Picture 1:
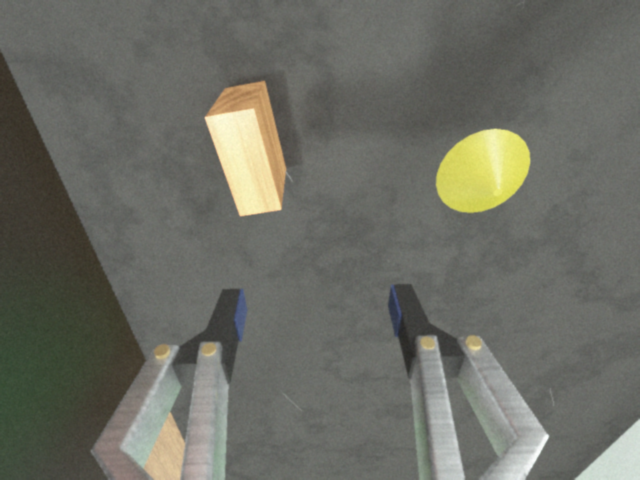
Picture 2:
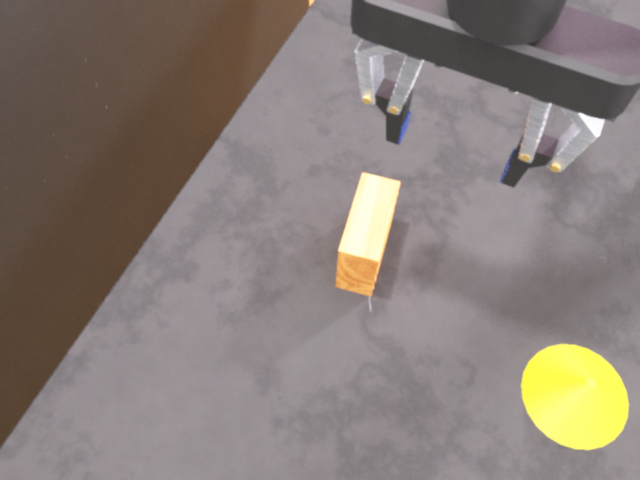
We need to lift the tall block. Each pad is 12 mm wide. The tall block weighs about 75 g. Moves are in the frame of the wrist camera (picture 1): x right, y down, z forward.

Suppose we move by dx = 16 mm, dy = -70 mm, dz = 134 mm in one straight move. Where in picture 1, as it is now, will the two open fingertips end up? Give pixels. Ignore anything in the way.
(301, 180) and (376, 179)

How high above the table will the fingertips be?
21 mm

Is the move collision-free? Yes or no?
No
